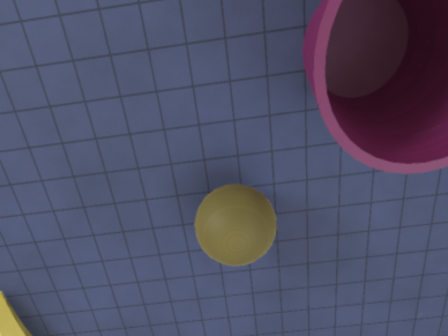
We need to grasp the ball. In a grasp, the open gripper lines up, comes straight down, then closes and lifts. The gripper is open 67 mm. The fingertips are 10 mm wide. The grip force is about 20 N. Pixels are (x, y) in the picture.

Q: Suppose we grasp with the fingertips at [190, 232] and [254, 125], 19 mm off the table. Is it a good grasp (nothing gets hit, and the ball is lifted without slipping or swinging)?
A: No
